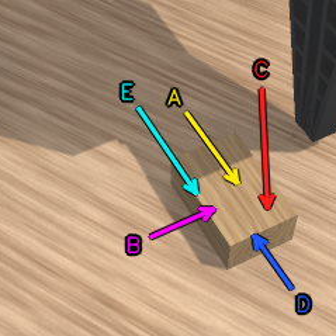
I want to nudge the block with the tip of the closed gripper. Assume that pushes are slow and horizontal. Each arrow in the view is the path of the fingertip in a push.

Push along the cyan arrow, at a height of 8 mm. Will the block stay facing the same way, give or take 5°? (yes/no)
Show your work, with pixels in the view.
The push goes from (138, 108) to (196, 192).
In the view, it goes mostly down.
The center of mass is at (231, 198).
The push's line passes left of the center of mass.
Pushing down, left of the center of mass, turns it counterclockwise.
Answer: no
